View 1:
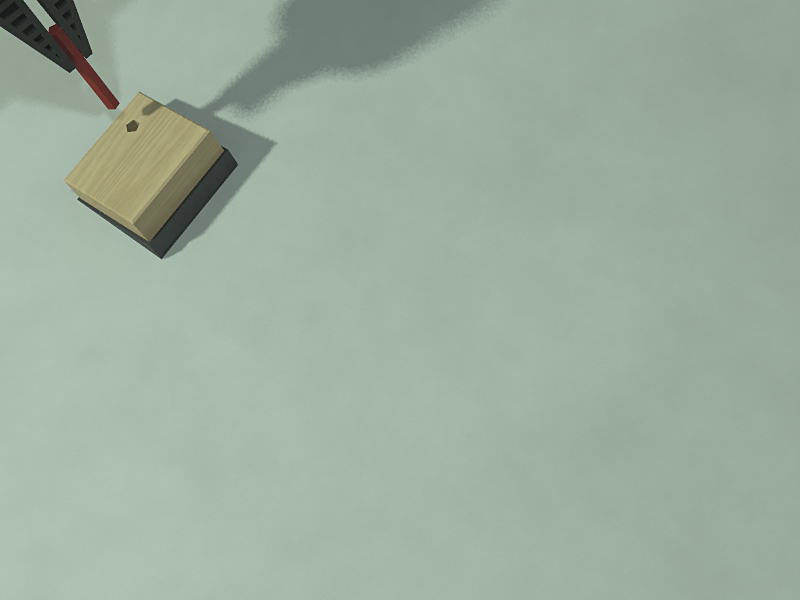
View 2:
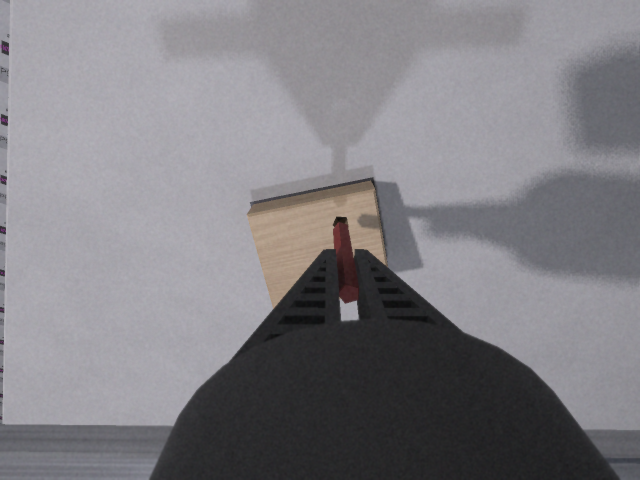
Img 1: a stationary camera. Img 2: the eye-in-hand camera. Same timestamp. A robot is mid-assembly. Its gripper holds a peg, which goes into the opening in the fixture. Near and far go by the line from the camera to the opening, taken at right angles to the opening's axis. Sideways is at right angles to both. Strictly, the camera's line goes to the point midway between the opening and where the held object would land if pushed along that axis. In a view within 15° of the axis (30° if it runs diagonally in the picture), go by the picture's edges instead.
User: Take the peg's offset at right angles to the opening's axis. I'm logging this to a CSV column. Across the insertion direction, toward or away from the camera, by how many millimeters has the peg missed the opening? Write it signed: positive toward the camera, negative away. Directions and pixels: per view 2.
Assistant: 3.0
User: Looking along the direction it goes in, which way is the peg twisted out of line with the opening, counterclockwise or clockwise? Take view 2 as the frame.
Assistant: It's twisted 11° clockwise out of line.
